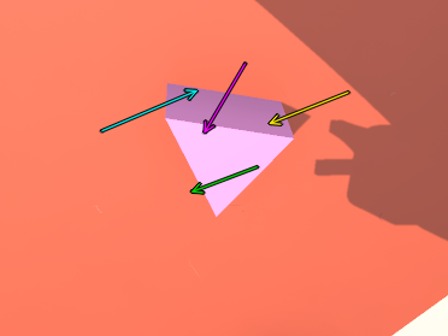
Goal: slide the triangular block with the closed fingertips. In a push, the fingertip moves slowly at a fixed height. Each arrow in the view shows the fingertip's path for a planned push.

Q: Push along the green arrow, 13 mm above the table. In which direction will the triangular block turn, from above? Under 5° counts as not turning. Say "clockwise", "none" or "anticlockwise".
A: clockwise

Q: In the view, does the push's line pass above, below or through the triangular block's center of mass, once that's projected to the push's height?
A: Below it

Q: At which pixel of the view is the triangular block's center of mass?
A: (222, 139)
